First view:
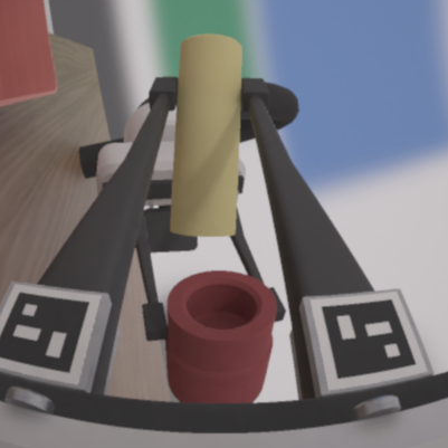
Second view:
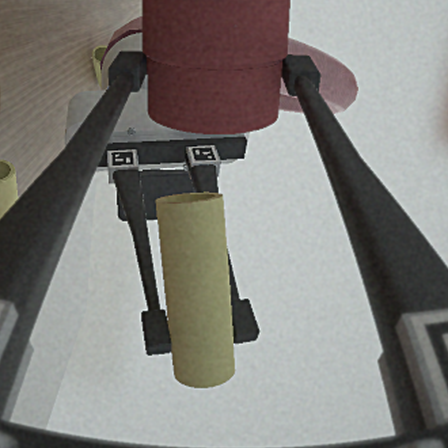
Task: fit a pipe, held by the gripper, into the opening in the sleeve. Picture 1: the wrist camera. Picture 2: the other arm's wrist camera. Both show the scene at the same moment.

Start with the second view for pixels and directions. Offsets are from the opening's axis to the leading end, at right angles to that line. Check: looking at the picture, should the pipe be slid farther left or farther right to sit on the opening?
Farther right
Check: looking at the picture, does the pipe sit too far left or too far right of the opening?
Too far left
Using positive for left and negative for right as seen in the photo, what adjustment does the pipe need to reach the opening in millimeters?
-7.9 mm
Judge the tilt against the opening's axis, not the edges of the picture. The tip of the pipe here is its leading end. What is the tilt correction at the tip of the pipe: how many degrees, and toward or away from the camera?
21° toward the camera
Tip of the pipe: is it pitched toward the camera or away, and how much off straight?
Away, 21°
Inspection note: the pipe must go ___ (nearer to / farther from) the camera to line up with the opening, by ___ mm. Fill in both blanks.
Farther from, 5.9 mm
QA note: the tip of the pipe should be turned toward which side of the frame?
Right
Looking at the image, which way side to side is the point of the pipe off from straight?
Left
